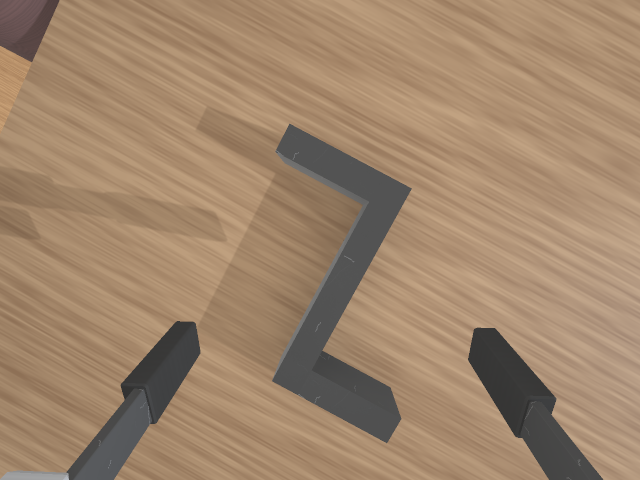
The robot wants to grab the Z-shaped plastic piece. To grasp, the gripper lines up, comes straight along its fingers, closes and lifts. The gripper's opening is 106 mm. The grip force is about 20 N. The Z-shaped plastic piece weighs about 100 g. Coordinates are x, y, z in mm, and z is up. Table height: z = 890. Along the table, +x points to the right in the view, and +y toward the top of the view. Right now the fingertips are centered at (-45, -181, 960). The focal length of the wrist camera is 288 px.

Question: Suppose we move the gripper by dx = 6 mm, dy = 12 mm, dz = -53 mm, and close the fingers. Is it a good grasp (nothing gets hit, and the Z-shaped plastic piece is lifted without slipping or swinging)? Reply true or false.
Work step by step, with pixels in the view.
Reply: Open fingertips: (251, 281) and (437, 283)
Their height above the table: 17 mm
Way in: clear.
The fingers overlap it by 15 mm from their tips.
Width at the pads: 26 mm
Once gripped, the pads press on it head-on.
Weight: about 100 g
Center of mass: (339, 282)
The pads can hold that.
Answer: true

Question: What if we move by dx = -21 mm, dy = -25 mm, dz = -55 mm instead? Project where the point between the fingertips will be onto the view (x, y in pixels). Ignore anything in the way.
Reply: (296, 342)

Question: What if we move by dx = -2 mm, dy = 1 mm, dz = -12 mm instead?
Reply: (327, 327)

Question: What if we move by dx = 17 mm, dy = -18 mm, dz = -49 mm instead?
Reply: (362, 337)

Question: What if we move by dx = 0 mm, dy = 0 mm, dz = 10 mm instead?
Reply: (331, 353)
